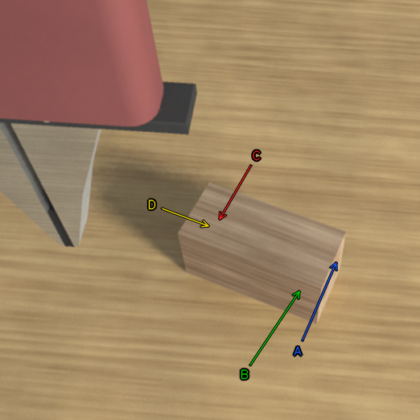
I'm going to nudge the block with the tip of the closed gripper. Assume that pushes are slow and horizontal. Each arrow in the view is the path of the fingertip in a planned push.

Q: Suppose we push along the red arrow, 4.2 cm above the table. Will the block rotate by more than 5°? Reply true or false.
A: true
